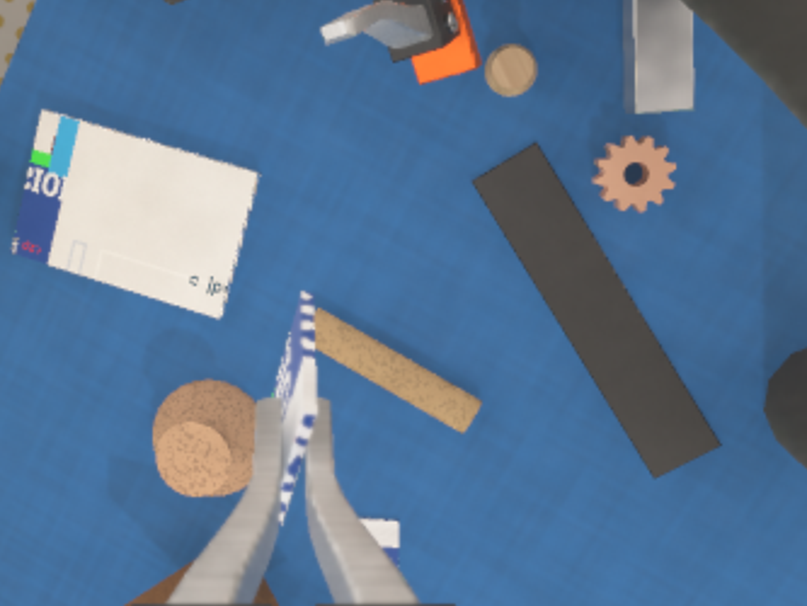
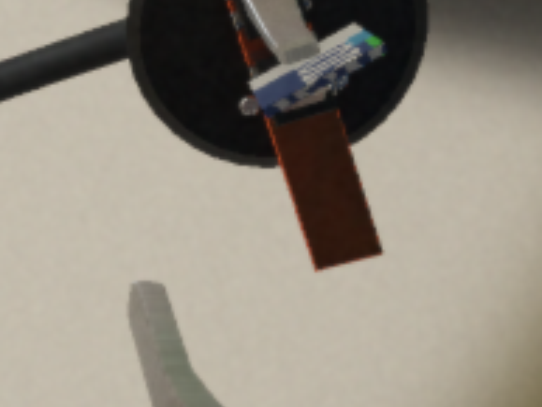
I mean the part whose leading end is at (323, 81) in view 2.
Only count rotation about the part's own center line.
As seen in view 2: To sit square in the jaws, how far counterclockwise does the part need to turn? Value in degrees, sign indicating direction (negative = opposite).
-12.8
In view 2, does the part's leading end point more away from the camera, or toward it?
Toward
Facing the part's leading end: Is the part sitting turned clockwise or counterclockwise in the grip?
Counterclockwise
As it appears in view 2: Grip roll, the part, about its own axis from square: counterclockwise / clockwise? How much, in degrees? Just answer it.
Counterclockwise, 12.8°
